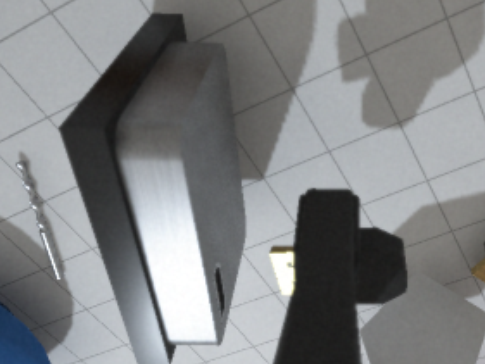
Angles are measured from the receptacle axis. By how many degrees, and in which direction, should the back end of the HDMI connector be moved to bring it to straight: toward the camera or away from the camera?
12.1°, away from the camera
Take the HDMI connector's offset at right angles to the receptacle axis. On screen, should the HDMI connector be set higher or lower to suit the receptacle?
lower
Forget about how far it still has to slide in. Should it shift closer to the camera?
Yes
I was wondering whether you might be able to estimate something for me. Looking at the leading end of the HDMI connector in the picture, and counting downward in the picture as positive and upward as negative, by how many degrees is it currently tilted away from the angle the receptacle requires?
+1.5°
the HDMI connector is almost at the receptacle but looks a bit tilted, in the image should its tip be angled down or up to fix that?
its tip should be angled up.
